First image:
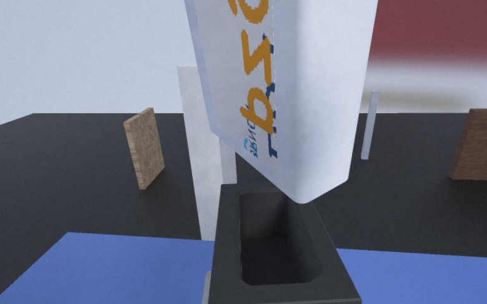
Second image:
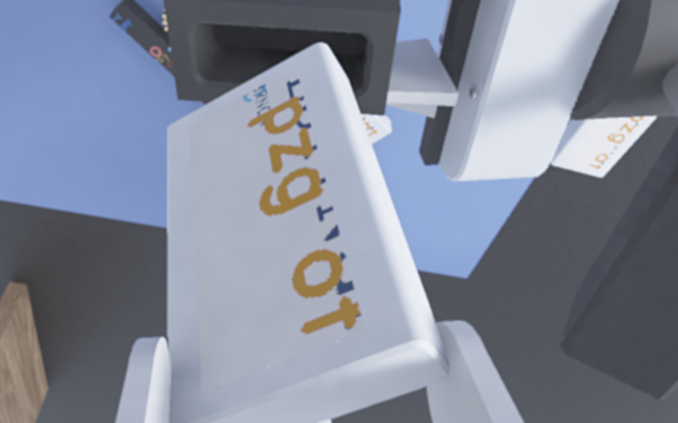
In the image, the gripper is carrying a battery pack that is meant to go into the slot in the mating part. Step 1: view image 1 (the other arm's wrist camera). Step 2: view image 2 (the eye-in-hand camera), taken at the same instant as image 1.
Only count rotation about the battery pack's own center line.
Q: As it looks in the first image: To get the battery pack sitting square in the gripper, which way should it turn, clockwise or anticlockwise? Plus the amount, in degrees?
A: clockwise, 30°
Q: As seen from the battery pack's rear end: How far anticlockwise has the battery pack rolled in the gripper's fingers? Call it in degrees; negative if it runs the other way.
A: 30
